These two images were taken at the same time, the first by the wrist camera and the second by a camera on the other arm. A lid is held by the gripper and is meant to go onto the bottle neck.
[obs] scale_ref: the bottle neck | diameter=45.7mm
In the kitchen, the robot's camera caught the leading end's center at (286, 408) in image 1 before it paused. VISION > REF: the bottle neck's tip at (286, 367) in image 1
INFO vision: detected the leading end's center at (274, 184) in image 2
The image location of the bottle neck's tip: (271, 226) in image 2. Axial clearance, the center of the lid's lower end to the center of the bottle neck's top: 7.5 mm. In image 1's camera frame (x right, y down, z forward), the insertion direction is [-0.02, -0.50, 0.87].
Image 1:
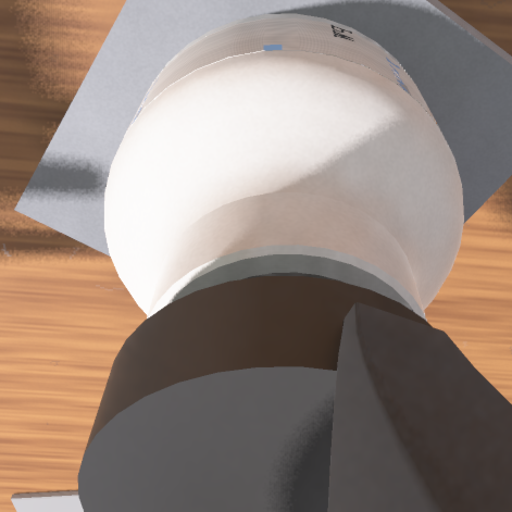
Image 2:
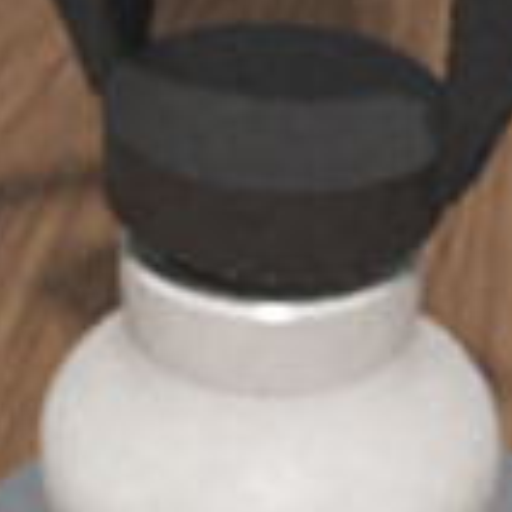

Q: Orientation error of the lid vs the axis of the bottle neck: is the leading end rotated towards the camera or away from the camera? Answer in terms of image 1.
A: Towards
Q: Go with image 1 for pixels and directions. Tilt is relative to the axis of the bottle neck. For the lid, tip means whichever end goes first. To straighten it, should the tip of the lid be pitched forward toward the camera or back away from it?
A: The tip should be pitched back away from the camera.
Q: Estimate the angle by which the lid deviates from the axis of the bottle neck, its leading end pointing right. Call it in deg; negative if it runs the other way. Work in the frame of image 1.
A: 1
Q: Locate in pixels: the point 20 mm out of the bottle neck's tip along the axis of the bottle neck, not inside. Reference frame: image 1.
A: (288, 486)
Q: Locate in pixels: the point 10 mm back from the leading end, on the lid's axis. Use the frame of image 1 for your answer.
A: (285, 472)
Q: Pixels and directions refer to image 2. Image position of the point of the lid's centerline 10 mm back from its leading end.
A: (278, 125)
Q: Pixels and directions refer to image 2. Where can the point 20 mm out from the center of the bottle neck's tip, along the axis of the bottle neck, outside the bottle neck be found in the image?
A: (273, 108)
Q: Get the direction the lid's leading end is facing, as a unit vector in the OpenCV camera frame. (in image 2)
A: [-0.11, 0.85, 0.52]
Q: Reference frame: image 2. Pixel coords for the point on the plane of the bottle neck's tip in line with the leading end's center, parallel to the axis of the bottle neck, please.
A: (273, 227)
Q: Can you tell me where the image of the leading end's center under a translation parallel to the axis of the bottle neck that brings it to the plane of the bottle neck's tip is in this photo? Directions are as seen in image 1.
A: (285, 369)
